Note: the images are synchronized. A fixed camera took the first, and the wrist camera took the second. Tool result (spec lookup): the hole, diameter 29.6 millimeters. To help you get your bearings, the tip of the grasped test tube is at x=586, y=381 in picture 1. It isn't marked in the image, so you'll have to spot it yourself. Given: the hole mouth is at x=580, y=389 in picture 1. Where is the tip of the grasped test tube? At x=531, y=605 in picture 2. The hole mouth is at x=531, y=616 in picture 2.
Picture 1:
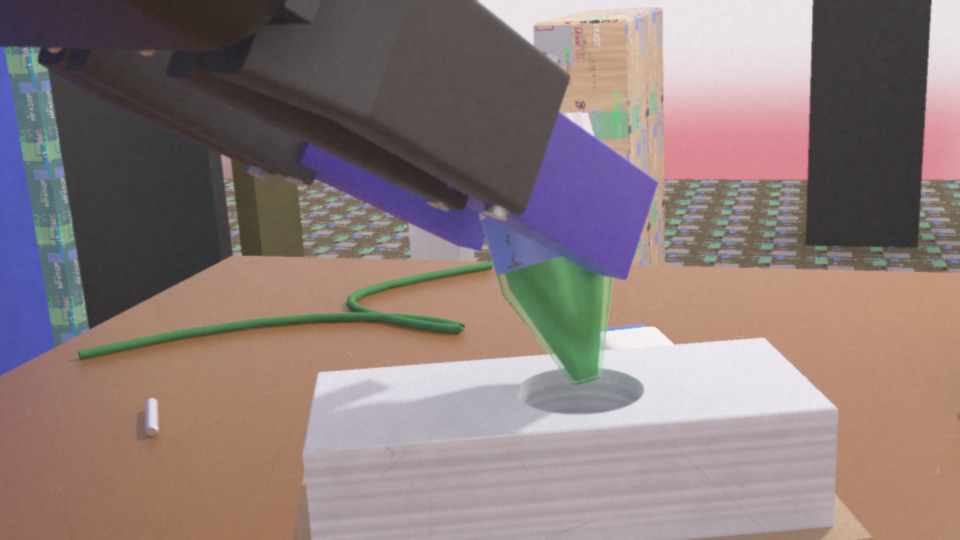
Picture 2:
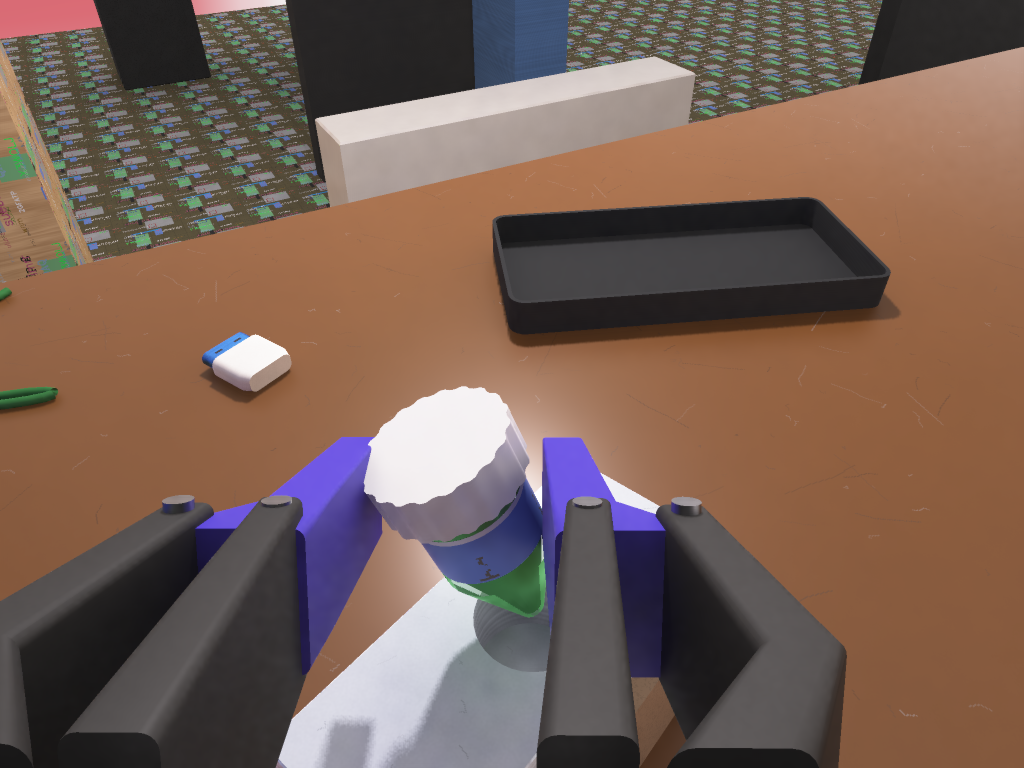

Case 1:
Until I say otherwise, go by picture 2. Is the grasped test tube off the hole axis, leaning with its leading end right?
yes
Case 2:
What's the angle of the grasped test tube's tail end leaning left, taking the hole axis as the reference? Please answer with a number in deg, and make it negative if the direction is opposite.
21
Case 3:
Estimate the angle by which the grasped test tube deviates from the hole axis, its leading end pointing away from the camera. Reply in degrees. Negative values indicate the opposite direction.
-1
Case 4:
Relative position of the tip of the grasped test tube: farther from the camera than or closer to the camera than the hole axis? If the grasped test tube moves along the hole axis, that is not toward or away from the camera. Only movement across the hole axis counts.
farther
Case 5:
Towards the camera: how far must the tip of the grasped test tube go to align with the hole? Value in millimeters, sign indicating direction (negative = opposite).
2.5
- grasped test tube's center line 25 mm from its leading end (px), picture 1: x=557, y=277
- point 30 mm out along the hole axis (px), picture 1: x=576, y=265
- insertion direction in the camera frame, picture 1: [0.05, 0.96, 0.27]
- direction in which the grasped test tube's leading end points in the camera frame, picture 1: [0.27, 0.96, -0.02]
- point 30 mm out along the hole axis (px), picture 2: x=533, y=542
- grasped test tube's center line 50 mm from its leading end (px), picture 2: x=452, y=473
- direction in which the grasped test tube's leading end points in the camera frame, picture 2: [0.36, 0.74, 0.57]
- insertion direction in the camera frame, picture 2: [0.00, 0.77, 0.64]
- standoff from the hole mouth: 1.4 mm
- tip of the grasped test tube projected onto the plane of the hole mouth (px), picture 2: x=531, y=608
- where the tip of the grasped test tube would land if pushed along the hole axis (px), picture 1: x=586, y=386
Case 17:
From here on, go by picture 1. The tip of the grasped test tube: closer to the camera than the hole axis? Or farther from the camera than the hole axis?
farther
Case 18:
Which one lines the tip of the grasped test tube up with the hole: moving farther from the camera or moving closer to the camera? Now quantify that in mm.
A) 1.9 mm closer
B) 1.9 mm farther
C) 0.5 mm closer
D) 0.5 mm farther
A
